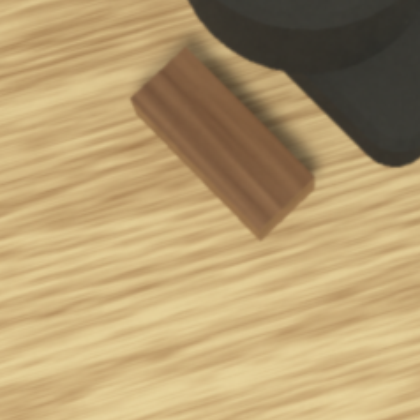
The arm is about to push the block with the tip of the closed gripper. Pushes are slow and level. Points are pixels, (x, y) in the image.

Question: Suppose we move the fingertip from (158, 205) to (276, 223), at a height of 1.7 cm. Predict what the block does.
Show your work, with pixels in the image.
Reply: In the image, it goes mostly right.
The center of mass is at (223, 144).
The push's line passes below the center of mass.
Pushing right, below the center of mass, turns it counterclockwise.
Answer: It slides, and turns counterclockwise by about 25° (seen from above).
